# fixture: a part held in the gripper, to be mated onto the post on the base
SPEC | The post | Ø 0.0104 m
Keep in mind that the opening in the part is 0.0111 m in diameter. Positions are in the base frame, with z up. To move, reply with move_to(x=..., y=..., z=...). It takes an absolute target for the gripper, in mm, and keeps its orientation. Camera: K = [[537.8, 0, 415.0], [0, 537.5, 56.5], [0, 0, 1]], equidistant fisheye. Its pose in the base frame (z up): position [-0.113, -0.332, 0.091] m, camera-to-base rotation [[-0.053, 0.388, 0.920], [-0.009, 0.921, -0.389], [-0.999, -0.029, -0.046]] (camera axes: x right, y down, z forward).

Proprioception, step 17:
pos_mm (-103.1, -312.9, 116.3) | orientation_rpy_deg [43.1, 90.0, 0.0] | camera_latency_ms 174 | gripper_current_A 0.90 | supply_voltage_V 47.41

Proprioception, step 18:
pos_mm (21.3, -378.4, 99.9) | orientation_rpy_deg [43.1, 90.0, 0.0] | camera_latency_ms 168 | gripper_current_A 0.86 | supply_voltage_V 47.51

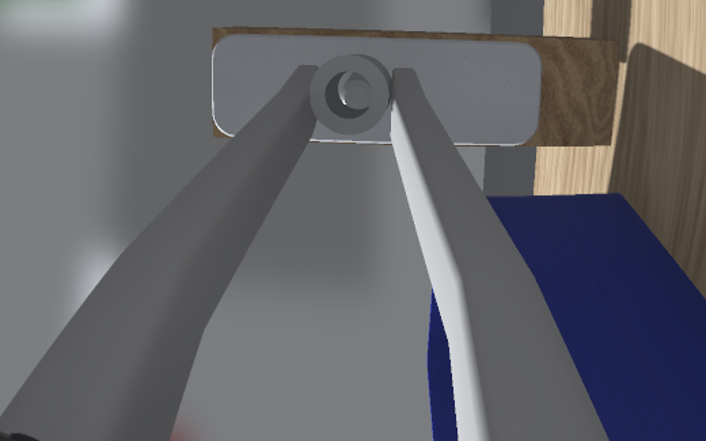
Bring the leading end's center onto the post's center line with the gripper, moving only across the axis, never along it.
move_to(x=23.3, y=-374.5, z=101.2)
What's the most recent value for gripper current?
0.86 A
